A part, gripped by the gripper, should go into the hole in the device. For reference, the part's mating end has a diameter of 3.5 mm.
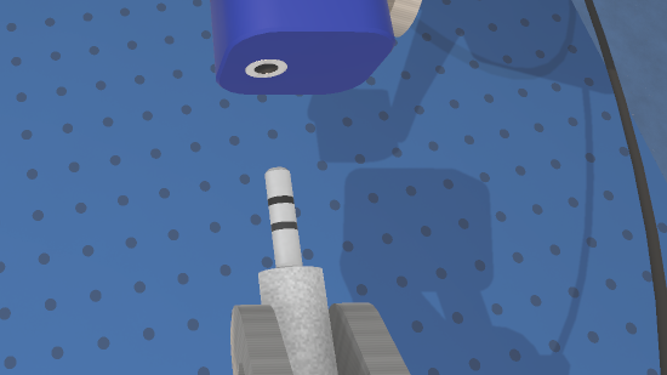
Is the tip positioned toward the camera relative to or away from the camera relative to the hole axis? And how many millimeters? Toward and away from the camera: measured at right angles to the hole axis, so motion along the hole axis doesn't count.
7.5 mm toward
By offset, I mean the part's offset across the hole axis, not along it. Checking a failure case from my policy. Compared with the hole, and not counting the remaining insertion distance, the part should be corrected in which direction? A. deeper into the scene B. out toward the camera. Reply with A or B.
A
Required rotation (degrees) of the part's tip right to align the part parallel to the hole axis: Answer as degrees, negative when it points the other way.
1
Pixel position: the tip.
(276, 169)
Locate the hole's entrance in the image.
(266, 68)
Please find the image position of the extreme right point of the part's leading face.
(285, 168)
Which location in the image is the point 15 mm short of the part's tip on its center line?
(290, 279)
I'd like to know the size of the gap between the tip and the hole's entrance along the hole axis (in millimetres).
19.3
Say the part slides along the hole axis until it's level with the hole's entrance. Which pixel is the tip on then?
(263, 47)
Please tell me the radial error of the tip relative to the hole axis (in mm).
7.5
